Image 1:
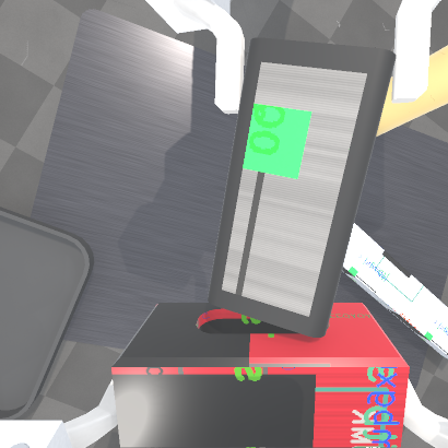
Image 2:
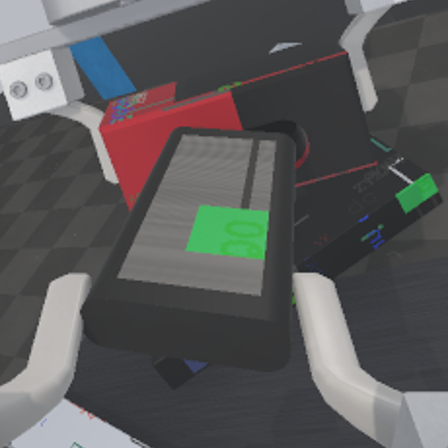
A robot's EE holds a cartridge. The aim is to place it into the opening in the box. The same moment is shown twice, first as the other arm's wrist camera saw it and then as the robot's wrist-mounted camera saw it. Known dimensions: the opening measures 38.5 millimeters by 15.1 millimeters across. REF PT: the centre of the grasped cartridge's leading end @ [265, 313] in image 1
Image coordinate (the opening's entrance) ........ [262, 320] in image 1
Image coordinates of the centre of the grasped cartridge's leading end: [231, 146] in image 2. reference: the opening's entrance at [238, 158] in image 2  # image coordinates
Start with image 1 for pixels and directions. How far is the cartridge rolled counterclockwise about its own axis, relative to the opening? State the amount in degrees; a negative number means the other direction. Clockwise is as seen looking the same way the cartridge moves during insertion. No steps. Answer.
-17

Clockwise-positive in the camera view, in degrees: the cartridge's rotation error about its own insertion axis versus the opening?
17°

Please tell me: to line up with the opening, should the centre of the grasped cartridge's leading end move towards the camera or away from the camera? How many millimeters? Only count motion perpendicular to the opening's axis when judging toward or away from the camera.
Away, 6 mm

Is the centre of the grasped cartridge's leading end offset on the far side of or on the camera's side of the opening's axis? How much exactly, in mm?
Camera's side, 6 mm

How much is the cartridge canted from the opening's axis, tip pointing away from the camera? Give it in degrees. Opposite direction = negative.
0

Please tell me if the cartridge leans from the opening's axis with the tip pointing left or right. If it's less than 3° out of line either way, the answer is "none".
Left

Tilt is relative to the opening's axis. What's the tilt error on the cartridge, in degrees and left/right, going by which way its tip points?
11° left

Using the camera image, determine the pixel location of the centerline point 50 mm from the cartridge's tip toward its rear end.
[305, 122]

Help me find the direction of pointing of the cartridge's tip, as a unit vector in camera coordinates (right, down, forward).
[-0.19, 0.96, 0.21]

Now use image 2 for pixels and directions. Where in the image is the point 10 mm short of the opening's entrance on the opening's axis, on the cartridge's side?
[241, 175]

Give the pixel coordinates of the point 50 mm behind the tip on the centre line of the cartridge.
[198, 269]

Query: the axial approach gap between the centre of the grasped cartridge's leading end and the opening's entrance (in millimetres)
6 mm

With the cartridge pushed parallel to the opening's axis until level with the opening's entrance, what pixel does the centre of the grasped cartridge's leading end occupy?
[229, 138]

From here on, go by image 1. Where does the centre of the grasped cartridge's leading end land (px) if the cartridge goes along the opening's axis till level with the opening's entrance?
[265, 331]
